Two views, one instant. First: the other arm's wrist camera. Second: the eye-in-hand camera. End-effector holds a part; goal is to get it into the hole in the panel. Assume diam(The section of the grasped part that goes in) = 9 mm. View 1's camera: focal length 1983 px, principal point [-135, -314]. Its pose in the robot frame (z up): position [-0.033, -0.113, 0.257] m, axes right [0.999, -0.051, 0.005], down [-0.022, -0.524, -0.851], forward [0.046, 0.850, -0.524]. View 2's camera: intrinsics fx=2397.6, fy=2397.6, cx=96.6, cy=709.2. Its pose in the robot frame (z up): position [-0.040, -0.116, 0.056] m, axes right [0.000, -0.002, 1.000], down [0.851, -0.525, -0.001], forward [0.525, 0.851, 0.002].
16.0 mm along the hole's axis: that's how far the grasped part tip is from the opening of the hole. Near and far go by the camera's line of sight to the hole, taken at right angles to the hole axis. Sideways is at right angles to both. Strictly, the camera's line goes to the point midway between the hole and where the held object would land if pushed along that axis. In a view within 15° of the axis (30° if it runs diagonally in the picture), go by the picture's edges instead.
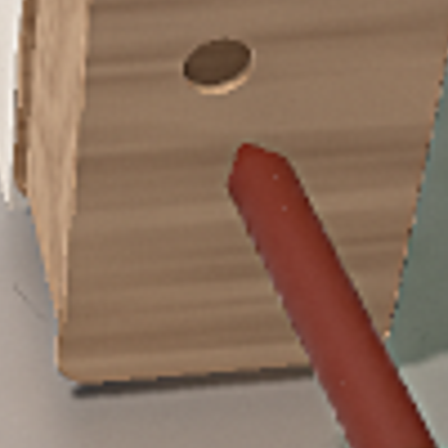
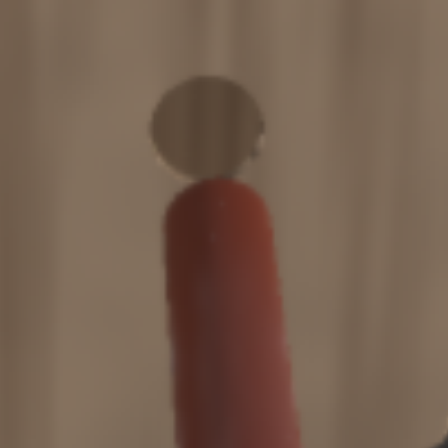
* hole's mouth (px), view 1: [218, 66]
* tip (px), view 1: [245, 149]
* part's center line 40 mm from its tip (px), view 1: [366, 392]
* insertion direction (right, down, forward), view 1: [-0.11, -0.52, 0.85]
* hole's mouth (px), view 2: [206, 131]
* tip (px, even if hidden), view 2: [213, 196]
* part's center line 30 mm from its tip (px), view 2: [232, 388]
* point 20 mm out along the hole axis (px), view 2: [216, 221]
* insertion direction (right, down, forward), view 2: [0.00, -0.57, 0.82]
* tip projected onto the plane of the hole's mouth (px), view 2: [206, 125]
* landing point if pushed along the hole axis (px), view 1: [214, 67]
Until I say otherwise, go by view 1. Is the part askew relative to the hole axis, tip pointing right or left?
left
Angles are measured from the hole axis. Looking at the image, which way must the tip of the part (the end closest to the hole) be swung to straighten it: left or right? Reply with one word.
right
